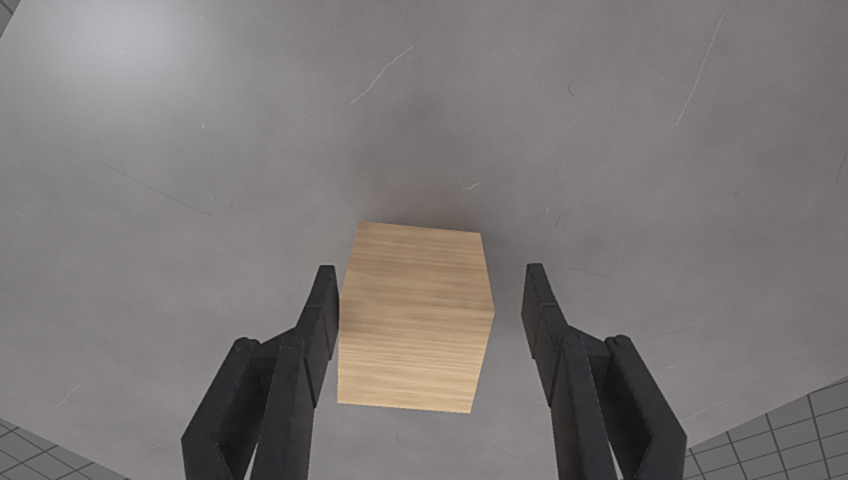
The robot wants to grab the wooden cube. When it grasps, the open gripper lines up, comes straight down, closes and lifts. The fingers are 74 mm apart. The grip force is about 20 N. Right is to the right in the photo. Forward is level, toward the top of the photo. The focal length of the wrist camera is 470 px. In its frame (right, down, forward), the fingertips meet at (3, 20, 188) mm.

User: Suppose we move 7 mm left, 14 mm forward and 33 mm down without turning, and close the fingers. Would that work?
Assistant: No.

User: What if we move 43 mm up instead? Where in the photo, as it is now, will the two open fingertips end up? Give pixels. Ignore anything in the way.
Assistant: (317, 374) and (546, 372)

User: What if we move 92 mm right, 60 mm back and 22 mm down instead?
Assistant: (538, 358) and (685, 358)
